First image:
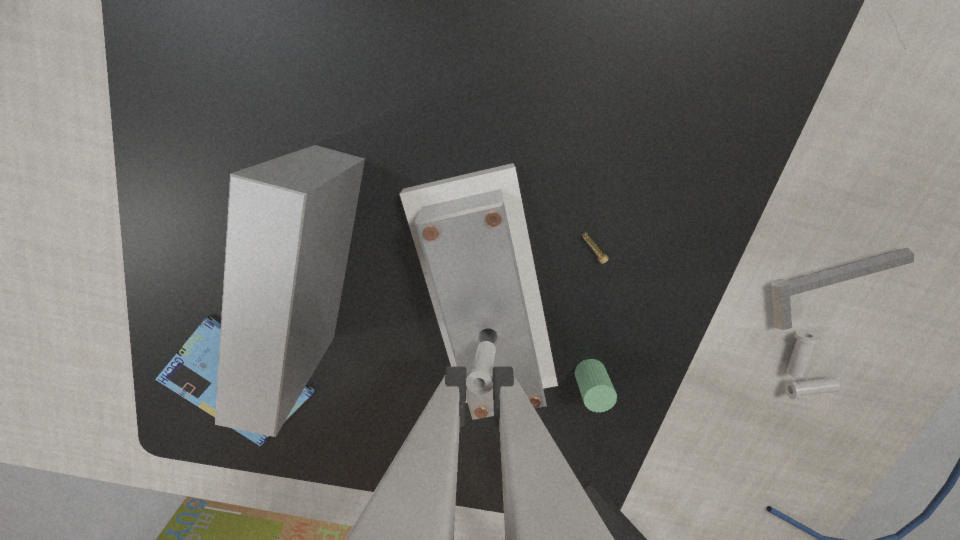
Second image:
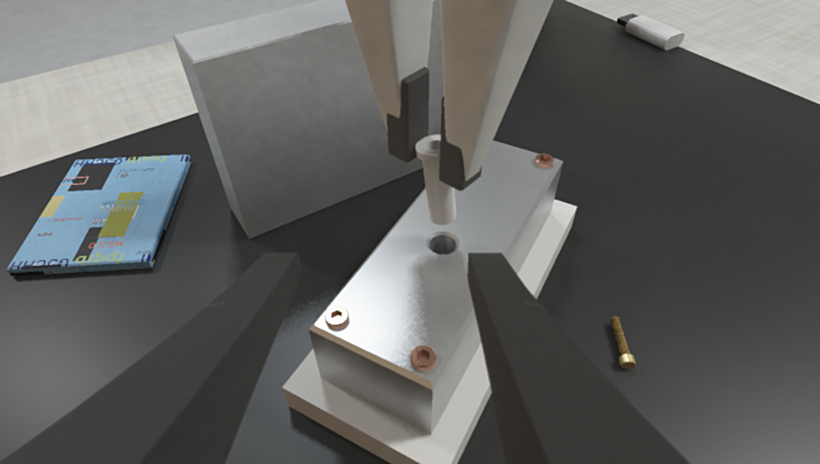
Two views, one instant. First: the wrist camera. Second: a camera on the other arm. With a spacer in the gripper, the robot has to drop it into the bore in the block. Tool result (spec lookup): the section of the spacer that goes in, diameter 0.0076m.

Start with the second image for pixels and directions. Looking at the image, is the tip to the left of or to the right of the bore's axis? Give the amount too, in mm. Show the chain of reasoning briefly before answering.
Tip at (442, 216), bore at (442, 242)
Gap along the axis ≈ 10.0 mm
Pushed straight in, it lands at (441, 241)
Its miss has a component of 1.1 px left
Scale that way ≈ 3.34 px/mm
Offset = 1.1 / 3.34 = 0.3 mm
Final answer: Left, 0.3 mm
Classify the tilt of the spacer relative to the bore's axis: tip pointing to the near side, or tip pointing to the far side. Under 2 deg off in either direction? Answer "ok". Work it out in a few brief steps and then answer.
Tip at (442, 216)
20 mm back along its center line: (436, 157)
If it were straight, that would be at (445, 160)
The difference has a component of 3.2 px to the far side
At about 2.29 px/mm, that's 3.2 / 2.29 = 1.4 mm
Its back end leans asin(1.4 / 20) = 4° that way, so its tip points to the near side
Final answer: Near side
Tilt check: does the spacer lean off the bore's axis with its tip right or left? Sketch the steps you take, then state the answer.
Tip at (442, 216)
20 mm back along its center line: (436, 157)
If it were straight, that would be at (445, 160)
The difference has a component of 8.8 px left
At about 3.83 px/mm, that's 8.8 / 3.83 = 2.3 mm
Its back end leans asin(2.3 / 20) = 7° that way, so its tip points right
Final answer: Right
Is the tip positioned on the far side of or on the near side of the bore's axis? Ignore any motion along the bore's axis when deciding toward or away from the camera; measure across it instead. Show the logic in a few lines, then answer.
The second image: tip at (442, 216), bore at (442, 242)
The first image: tip at (486, 348), bore at (488, 337)
Let g be the gap along the axis, d the offset away from the second image's camera, and s the offset to the right in the second image
s ≈ -0.3 mm
In the second image it looks 7.5 mm out along the axis: 0.7 g + 0.71 d = 7.5
In the first image it looks 4.7 mm out along the axis: 0.5 g - 0.7 d - 0.5 s = 4.7
Solving: g = 10.0 mm, d = 0.7 mm
Final answer: Far side
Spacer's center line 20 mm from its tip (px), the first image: (480, 377)
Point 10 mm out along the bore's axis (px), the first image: (488, 349)
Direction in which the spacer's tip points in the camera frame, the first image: [0.13, -0.40, 0.91]
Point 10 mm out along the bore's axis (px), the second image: (443, 218)
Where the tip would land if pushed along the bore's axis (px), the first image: (486, 336)
